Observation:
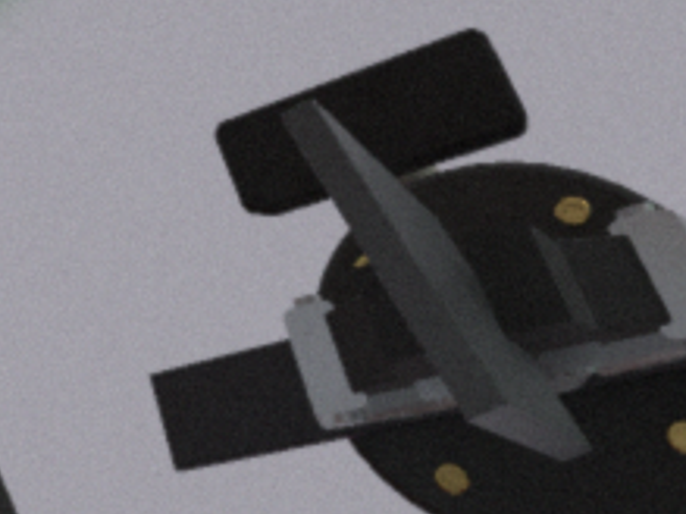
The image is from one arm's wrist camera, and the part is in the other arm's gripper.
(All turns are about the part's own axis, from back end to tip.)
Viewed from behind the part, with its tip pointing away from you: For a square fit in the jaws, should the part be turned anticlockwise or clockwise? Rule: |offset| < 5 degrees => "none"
Anticlockwise
